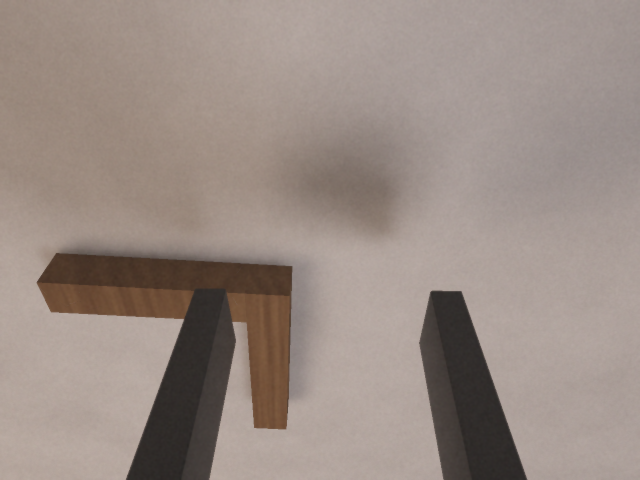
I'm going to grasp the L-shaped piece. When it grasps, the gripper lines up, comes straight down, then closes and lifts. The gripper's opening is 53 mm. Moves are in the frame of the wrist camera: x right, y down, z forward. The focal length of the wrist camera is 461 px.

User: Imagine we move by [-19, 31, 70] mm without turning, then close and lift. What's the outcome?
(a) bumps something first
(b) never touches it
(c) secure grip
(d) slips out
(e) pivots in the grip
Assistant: c

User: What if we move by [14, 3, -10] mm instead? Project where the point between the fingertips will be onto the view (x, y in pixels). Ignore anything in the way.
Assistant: [384, 336]

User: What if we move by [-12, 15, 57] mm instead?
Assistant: [295, 332]
